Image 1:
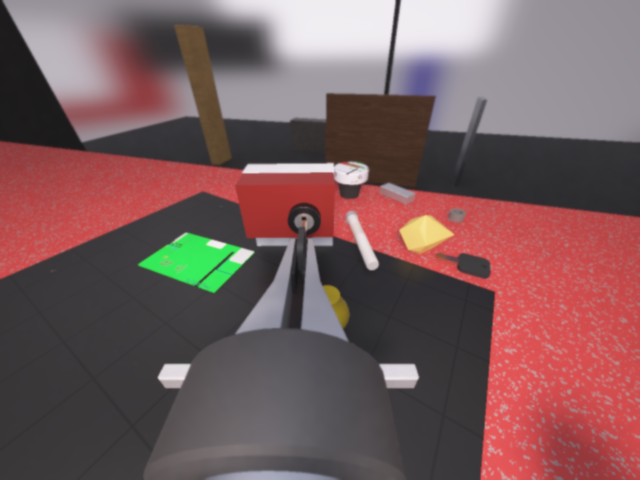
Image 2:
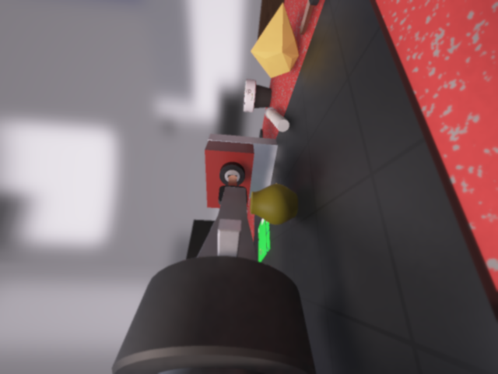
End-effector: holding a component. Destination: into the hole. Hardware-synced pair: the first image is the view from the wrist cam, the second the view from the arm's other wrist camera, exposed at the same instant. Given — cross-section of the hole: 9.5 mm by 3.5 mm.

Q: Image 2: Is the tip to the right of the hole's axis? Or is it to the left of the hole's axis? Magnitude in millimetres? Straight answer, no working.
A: right, 0.7 mm
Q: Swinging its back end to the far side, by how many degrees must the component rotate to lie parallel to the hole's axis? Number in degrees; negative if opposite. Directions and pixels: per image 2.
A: 0
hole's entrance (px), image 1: (304, 222)
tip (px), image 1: (304, 222)
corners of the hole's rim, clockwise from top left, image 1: (301, 216), (306, 216), (306, 227), (302, 227)
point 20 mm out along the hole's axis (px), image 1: (302, 237)
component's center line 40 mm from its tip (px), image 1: (300, 258)
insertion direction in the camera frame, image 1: [0.00, -0.59, 0.81]
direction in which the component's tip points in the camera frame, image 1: [0.01, -0.63, 0.78]
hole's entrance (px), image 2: (232, 176)
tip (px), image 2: (232, 176)
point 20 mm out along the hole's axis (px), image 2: (231, 188)
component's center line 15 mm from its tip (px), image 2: (232, 185)
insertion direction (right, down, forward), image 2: [-0.02, -0.58, 0.82]
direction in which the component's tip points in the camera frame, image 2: [-0.07, -0.58, 0.81]
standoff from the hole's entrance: 0.2 mm
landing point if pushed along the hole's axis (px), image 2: (232, 176)
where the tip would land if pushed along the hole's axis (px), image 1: (304, 222)
